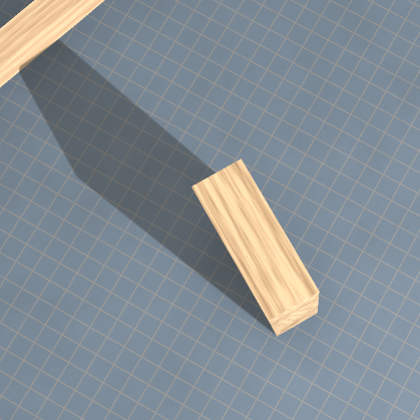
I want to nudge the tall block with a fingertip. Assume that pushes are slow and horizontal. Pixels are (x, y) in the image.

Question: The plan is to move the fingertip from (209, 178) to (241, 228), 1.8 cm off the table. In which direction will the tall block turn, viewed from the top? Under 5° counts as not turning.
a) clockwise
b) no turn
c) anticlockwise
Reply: b
